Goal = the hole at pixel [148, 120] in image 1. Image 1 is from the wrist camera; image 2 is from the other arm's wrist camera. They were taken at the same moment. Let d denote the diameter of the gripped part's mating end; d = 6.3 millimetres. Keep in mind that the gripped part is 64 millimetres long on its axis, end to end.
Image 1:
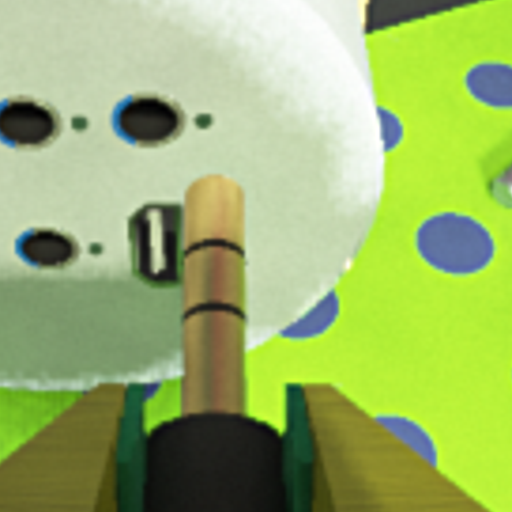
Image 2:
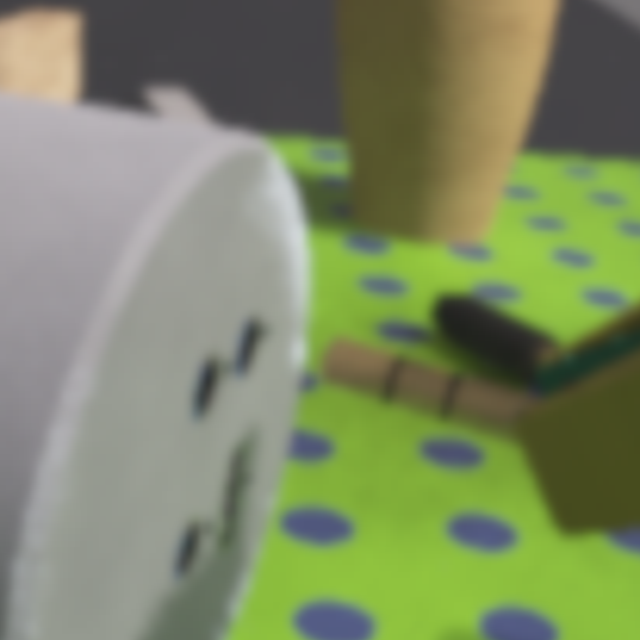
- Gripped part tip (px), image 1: [214, 187]
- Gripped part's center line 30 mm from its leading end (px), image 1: [214, 443]
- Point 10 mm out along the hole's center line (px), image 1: [145, 186]
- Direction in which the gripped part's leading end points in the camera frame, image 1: [0.00, -0.83, 0.55]
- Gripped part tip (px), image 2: [325, 357]
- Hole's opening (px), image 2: [248, 345]
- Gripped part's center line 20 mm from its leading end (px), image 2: [474, 405]
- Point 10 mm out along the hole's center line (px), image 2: [325, 363]
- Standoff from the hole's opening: 8.1 mm
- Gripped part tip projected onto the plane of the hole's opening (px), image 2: [265, 343]
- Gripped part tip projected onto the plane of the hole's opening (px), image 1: [213, 134]

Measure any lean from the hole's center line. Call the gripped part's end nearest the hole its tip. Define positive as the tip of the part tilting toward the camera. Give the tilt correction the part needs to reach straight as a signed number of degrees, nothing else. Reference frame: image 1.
-5

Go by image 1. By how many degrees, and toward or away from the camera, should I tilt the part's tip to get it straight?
5 degrees, away from the camera.

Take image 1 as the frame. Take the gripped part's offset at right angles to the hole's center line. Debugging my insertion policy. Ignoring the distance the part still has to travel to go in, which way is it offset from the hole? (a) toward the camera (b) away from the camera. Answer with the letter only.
b

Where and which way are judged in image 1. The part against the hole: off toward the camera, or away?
away

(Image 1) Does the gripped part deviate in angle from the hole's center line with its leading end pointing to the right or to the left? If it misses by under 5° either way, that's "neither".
neither

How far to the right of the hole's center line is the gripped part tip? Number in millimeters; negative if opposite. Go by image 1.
7.3

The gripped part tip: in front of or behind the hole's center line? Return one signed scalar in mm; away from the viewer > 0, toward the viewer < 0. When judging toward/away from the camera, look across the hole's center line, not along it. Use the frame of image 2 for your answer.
7.6

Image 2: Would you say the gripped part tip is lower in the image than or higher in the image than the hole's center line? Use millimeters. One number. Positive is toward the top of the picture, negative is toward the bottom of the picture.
0.8
